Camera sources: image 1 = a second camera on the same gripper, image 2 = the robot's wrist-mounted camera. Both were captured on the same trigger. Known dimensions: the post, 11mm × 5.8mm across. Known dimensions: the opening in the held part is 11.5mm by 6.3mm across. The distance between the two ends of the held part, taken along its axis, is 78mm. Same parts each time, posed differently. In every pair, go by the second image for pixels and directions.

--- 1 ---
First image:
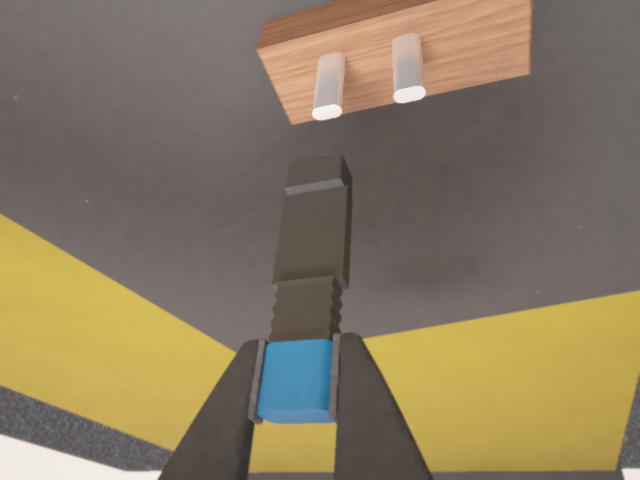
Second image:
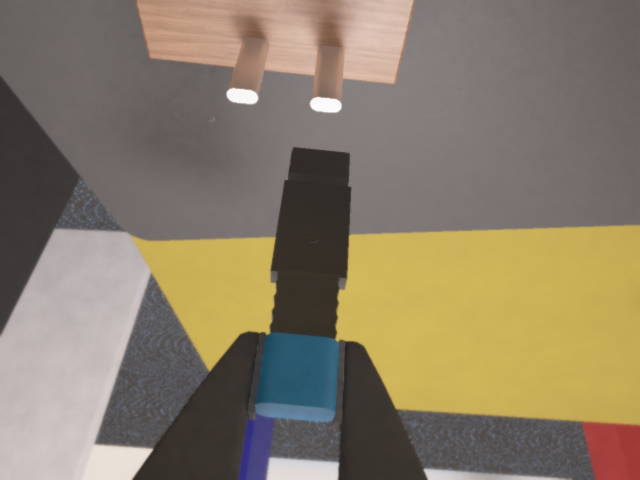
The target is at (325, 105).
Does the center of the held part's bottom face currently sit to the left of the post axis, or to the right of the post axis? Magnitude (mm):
0.0 mm
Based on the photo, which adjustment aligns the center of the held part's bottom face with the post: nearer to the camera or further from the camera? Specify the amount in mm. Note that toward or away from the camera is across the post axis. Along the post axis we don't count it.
0.0 mm
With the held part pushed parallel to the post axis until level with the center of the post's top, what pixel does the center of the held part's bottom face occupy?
(325, 105)
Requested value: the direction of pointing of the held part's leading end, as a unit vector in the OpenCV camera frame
[0.07, -0.81, 0.58]
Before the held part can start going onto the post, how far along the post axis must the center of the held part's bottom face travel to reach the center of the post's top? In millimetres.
29.7 mm

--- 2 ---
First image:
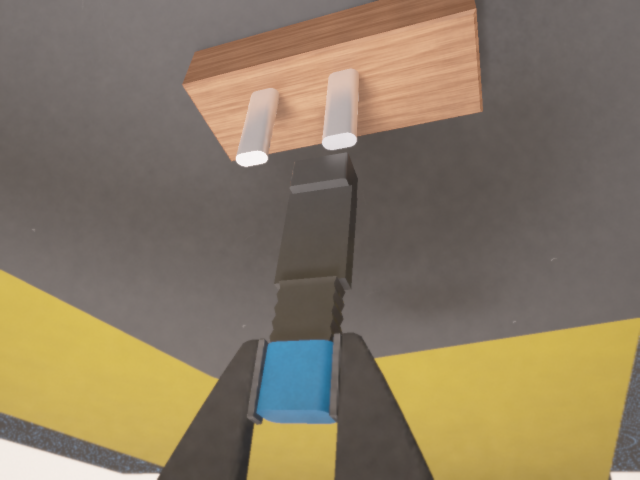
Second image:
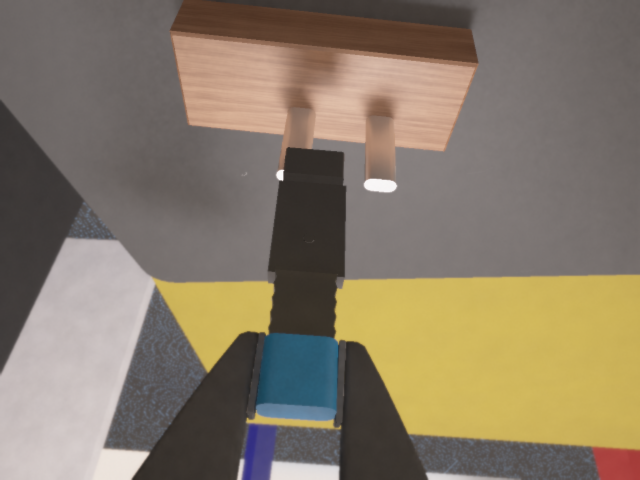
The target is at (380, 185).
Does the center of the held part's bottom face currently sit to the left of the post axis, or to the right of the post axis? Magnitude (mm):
Left, 22.2 mm
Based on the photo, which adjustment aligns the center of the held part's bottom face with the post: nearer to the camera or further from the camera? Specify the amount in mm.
Further, 11.1 mm
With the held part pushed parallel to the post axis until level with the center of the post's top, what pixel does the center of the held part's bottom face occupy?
(314, 159)
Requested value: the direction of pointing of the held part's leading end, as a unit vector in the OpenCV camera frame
[0.05, -0.81, 0.59]
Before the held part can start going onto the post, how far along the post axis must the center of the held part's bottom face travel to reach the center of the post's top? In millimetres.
2.1 mm
